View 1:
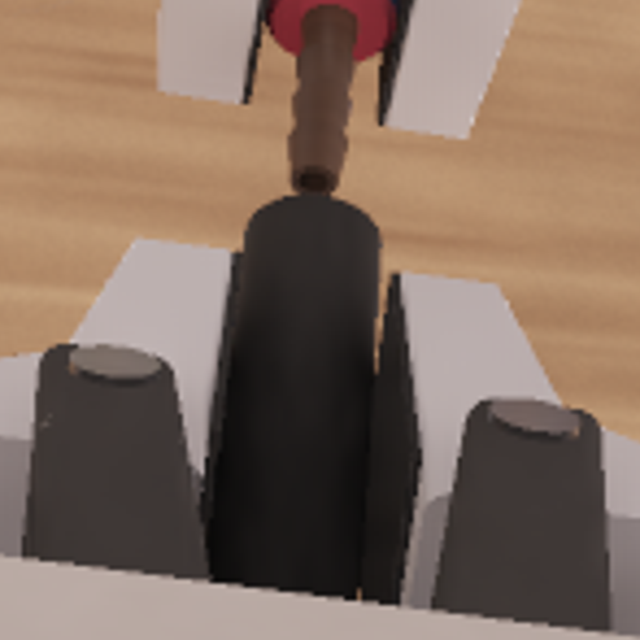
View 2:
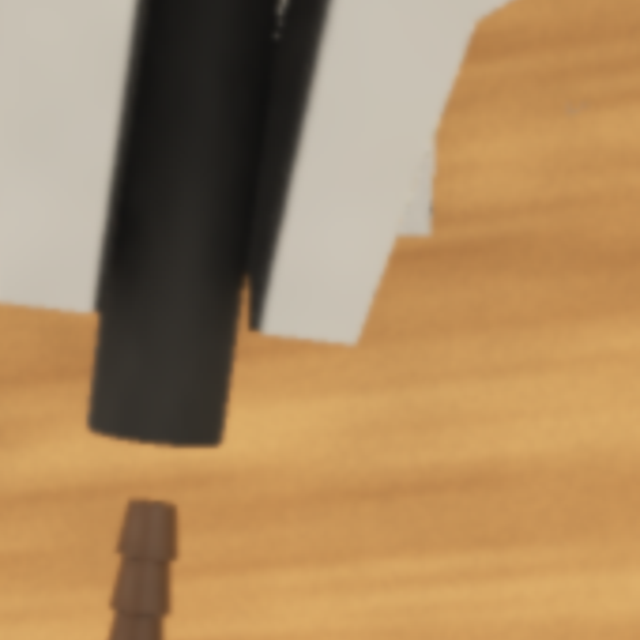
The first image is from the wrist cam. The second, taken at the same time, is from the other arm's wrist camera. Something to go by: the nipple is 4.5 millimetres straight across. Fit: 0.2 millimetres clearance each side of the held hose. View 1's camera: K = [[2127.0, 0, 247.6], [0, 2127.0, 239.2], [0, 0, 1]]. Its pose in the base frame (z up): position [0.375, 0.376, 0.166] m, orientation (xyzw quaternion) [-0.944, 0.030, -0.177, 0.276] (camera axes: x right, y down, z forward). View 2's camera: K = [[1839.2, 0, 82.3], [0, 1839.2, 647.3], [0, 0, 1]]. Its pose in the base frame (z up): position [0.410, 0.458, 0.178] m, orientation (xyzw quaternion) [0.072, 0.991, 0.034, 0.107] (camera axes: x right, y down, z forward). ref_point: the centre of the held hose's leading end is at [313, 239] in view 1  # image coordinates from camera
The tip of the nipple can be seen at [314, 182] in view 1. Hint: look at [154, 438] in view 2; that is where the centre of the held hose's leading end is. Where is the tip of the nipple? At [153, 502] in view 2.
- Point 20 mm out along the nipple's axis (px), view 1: [290, 414]
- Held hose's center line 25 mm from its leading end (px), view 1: [285, 535]
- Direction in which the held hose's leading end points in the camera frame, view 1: [0.09, -0.73, 0.67]
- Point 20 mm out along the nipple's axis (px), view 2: [188, 209]
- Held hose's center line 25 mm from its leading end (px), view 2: [200, 65]
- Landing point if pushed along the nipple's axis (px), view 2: [146, 500]
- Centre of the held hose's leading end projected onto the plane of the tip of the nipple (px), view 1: [318, 191]
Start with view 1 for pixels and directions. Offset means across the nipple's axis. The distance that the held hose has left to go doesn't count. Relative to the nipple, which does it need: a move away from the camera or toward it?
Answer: toward
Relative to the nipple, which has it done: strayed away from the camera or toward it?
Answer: away
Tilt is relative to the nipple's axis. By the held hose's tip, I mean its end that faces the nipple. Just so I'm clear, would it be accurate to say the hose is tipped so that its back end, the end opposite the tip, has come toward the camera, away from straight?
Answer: Yes
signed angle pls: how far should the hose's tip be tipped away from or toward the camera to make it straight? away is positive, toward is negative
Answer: -3°
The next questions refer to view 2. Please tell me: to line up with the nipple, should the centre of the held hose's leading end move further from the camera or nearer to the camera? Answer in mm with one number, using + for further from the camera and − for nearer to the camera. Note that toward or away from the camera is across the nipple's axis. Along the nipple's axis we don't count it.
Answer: -1
